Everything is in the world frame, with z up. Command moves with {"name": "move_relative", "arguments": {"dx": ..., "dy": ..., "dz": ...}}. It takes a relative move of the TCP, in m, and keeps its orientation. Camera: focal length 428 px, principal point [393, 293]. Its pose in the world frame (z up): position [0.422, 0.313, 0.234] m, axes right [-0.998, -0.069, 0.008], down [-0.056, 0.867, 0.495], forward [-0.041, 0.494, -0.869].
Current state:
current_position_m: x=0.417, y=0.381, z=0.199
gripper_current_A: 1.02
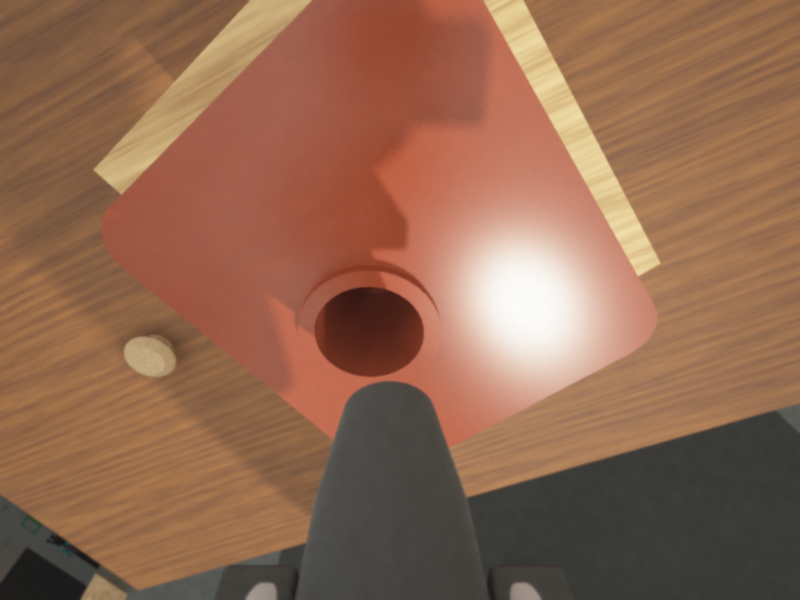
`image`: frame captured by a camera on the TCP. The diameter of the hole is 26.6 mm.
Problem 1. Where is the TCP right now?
x=0.417, y=0.381, z=0.199

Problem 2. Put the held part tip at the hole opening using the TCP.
{"name": "move_relative", "arguments": {"dx": 0.005, "dy": -0.008, "dz": -0.019}}

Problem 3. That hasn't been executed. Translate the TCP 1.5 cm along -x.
{"name": "move_relative", "arguments": {"dx": -0.015, "dy": 0.000, "dz": 0.000}}
